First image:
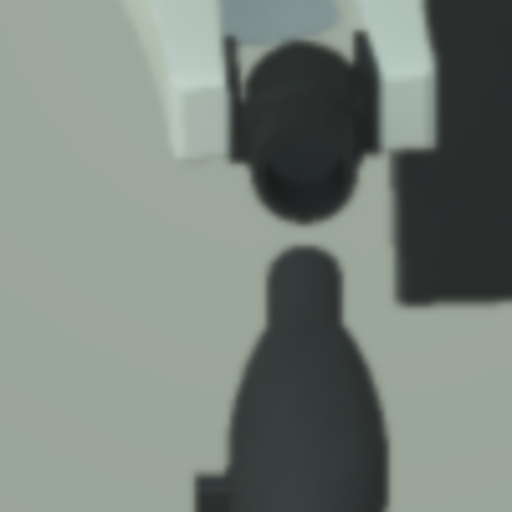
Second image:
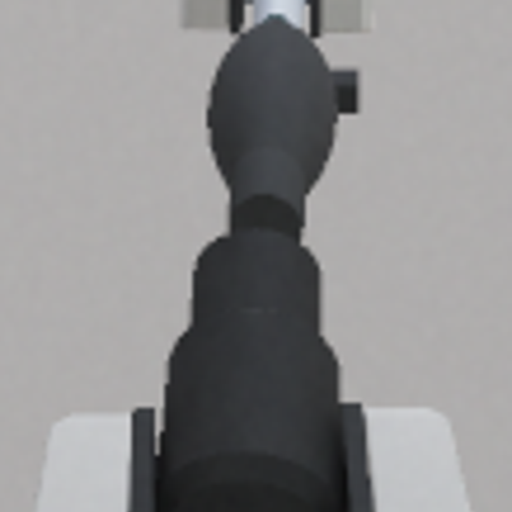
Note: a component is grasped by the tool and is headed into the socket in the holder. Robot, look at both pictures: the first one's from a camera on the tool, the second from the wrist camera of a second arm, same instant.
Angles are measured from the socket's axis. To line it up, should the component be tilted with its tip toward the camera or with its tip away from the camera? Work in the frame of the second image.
Tilt it 15.1° with its tip away from the camera.
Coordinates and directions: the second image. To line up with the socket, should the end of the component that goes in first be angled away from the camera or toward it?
away
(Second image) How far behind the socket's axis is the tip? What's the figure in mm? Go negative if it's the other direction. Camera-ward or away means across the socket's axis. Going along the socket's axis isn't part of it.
6
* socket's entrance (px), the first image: [304, 175]
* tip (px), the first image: [304, 272]
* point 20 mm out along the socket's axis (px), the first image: [306, 259]
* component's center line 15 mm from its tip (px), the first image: [306, 381]
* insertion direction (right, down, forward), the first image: [-0.02, -0.26, 0.97]
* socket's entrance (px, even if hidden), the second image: [257, 277]
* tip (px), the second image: [265, 228]
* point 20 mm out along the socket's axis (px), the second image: [264, 117]
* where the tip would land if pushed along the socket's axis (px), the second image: [261, 324]
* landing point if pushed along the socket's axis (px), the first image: [303, 224]
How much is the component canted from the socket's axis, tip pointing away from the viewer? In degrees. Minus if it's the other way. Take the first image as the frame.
-15.1
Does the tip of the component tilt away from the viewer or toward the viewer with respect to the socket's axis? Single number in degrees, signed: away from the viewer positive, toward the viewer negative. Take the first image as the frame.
-15.1
